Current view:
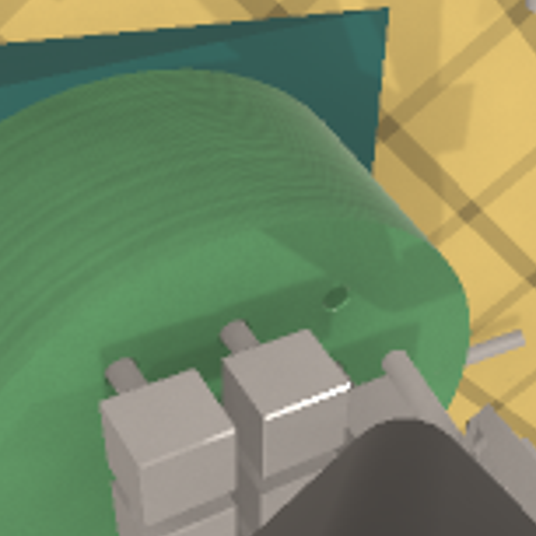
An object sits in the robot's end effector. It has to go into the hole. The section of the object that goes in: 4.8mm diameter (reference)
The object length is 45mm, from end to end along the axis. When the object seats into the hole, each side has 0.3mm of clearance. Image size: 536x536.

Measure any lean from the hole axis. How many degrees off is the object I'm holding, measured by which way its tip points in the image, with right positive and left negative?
4°
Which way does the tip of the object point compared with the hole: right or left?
Right
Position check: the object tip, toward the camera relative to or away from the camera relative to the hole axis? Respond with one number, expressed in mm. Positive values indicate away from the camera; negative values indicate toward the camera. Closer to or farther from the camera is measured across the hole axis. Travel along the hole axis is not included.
-0.4
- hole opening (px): (337, 298)
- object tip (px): (393, 360)
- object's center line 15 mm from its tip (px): (433, 418)
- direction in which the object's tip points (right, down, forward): [-0.50, -0.68, 0.53]
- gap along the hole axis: 18.4 mm
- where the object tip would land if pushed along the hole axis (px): (340, 294)
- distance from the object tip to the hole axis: 1.1 mm
